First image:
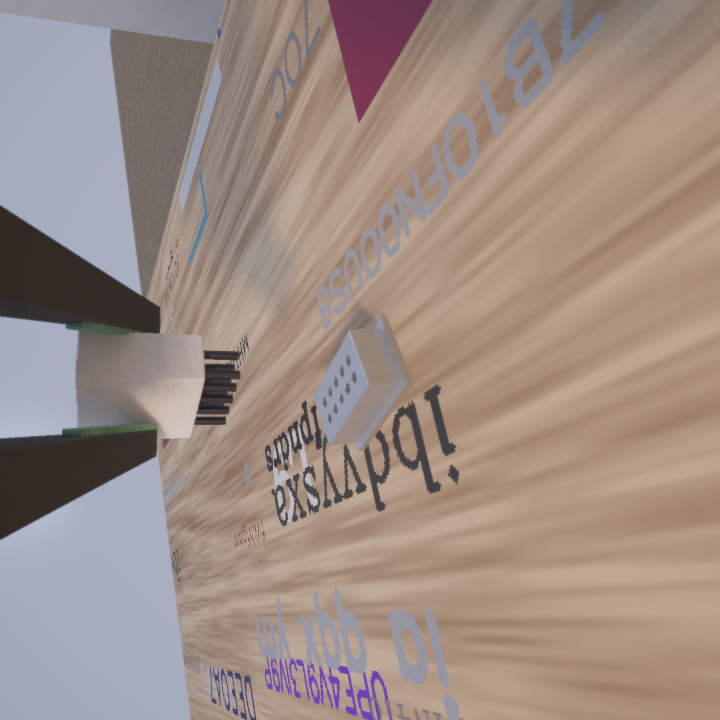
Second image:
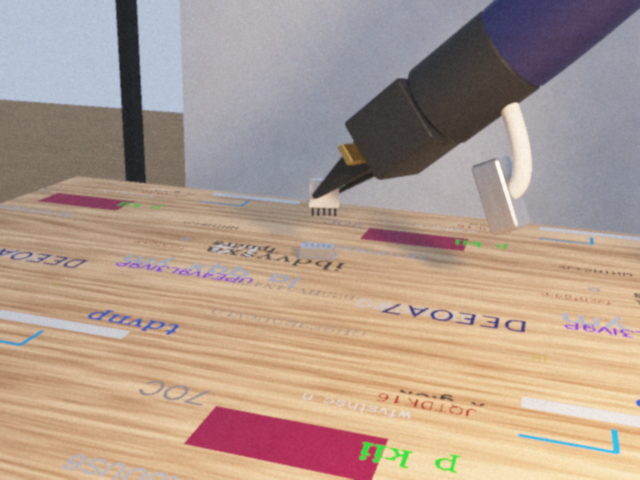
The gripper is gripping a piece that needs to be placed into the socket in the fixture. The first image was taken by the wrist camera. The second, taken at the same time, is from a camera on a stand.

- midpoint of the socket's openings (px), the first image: (337, 390)
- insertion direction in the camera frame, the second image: [-0.02, 0.95, 0.31]

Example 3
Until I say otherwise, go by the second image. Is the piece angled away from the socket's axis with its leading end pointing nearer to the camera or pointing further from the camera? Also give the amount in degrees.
nearer, 7 degrees

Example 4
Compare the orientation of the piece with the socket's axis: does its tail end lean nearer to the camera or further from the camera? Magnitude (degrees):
further, 7 degrees
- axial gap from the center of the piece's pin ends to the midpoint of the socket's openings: 28.9 mm
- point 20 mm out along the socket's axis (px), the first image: (263, 397)

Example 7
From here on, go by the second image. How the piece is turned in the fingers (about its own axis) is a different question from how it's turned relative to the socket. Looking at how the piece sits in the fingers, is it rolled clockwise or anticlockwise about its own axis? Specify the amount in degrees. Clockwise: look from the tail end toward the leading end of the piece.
anticlockwise, 32 degrees
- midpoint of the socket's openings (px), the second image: (317, 245)

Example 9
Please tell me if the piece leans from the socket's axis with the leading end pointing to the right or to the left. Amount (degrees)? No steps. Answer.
right, 1 degree

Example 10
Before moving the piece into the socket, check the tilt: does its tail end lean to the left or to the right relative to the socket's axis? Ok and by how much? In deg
left, 1 degree
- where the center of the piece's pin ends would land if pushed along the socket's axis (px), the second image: (323, 245)

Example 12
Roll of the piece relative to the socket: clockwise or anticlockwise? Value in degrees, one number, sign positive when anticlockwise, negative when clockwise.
0
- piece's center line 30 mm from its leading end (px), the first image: (92, 387)
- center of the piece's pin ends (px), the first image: (231, 389)
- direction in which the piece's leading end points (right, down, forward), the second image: [-0.01, 0.98, 0.19]
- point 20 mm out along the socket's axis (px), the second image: (318, 224)
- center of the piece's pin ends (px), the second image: (324, 215)
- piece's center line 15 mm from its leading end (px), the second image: (324, 199)

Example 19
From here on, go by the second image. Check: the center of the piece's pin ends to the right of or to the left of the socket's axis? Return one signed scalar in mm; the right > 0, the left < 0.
5.0

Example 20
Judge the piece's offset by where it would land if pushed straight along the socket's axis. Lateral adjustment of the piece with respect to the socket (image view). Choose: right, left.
Left
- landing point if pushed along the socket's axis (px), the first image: (343, 379)
